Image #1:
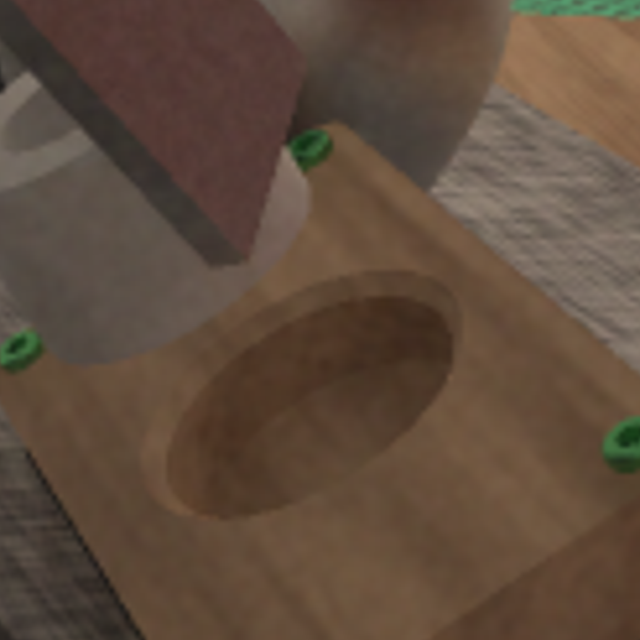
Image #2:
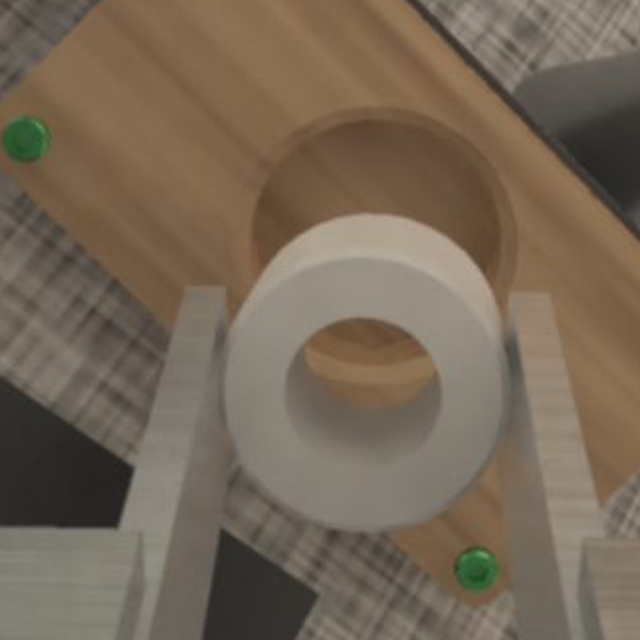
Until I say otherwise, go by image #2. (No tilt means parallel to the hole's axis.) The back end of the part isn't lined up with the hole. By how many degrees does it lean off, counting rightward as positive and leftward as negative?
-3°
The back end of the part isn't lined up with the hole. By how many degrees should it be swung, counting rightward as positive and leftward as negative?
+3°
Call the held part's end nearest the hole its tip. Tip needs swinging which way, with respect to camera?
Toward the camera.
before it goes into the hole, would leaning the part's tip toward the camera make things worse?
no
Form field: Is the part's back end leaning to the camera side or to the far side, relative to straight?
The back end leans 3° to the camera side.
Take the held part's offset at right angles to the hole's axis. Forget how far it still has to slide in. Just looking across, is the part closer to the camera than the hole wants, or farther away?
farther away
